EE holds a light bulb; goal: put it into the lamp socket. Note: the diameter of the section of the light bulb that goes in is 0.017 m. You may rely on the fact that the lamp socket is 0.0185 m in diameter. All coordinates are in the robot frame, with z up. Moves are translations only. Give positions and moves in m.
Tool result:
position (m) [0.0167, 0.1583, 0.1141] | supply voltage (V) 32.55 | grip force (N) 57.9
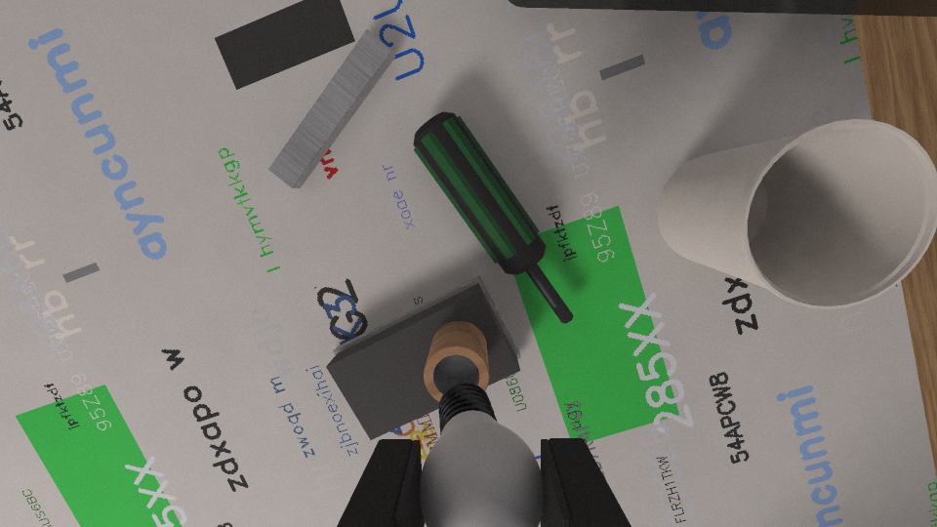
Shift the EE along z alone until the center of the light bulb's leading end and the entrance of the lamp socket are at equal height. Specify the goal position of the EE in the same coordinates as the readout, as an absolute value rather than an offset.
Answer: [0.0167, 0.1583, 0.0856]

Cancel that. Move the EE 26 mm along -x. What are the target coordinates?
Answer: [-0.0093, 0.1583, 0.1141]
